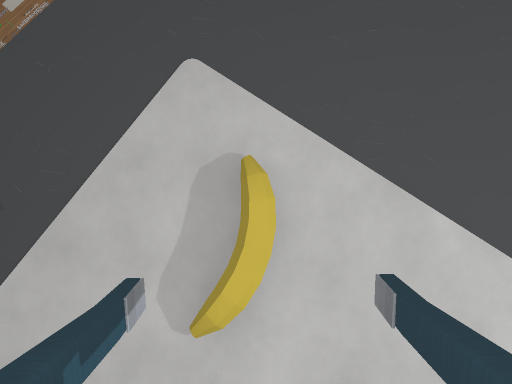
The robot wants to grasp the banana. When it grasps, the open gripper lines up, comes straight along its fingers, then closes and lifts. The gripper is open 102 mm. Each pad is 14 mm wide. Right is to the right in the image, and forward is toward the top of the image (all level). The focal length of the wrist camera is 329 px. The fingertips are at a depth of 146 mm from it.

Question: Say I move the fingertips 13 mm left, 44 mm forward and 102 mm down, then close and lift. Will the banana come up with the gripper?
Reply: Yes.
